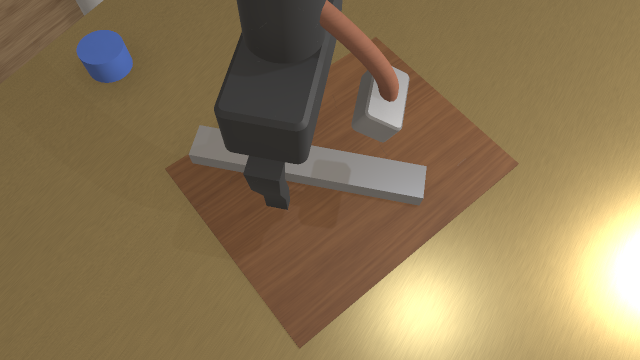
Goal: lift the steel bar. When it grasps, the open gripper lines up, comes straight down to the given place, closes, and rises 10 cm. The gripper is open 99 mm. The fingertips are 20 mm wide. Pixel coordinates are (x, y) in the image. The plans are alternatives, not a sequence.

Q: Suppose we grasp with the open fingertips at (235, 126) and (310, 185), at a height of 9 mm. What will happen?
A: A finger hits the steel bar on the way in.

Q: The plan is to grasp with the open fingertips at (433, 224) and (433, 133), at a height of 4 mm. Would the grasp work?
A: No.

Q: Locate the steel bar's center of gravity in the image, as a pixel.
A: (307, 164)

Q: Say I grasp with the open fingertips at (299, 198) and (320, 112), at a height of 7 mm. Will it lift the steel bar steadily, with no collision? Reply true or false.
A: true

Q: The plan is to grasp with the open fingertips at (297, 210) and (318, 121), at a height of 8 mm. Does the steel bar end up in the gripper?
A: Yes.

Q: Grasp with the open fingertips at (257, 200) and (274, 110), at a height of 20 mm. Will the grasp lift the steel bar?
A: No

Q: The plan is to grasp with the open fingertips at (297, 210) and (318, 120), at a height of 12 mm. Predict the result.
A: It's held firmly, and lifts cleanly.

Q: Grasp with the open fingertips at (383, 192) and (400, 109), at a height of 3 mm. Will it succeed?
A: No.

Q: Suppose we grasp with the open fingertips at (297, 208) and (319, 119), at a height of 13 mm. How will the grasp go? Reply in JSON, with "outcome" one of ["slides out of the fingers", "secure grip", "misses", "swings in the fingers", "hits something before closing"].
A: {"outcome": "secure grip"}

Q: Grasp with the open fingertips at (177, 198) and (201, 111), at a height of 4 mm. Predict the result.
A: It swings in the fingers, since they grip too far from its center of mass.

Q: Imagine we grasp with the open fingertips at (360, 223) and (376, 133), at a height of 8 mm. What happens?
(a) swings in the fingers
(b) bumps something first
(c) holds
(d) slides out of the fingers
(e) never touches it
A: a

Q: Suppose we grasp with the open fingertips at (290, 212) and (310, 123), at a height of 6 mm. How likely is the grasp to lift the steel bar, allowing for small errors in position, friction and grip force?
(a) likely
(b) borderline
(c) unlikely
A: a
